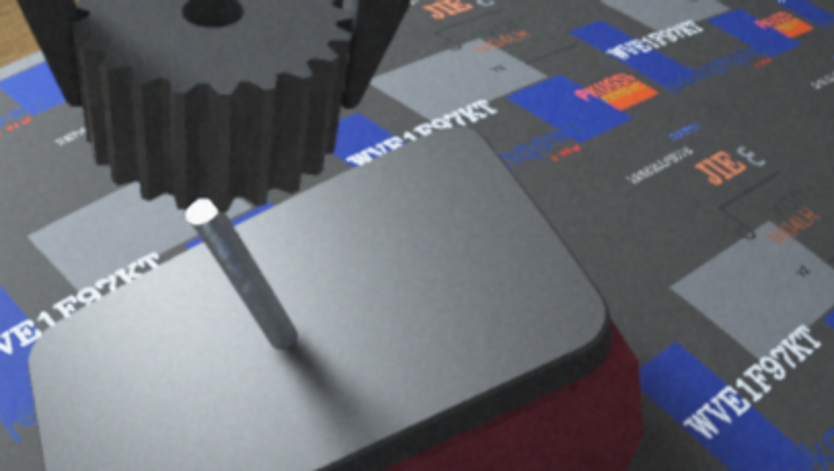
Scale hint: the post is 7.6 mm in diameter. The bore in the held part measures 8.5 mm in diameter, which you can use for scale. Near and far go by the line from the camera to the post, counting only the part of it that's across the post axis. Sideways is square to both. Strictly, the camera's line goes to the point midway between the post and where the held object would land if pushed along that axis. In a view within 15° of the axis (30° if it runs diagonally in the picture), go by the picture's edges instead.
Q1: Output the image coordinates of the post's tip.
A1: [203, 209]
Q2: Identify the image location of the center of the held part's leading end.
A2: [211, 124]
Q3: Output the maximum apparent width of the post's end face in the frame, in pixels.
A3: 35 px
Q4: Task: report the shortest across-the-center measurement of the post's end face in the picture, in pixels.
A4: 22 px
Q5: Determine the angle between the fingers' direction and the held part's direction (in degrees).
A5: 0 degrees
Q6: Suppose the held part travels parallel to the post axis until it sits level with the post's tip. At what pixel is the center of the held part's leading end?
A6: [310, 297]
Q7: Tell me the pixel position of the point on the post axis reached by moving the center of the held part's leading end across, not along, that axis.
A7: [101, 57]
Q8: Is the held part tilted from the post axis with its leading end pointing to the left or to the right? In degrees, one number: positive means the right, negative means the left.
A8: -22
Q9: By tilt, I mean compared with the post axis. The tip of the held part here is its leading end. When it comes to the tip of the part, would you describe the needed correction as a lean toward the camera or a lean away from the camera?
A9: Toward
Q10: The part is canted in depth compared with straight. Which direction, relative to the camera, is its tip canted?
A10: Away from the camera
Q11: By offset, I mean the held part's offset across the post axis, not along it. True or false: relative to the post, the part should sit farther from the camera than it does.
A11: True
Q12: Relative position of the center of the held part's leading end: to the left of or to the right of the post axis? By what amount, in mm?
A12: right, 9 mm
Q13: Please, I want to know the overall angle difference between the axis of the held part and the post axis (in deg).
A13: 25 degrees
